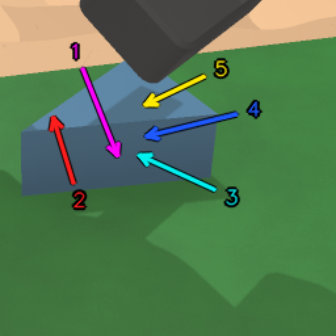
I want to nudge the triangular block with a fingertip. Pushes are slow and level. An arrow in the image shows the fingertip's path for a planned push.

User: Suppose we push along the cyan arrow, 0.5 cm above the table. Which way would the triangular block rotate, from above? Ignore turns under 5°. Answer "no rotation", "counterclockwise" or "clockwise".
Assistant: counterclockwise
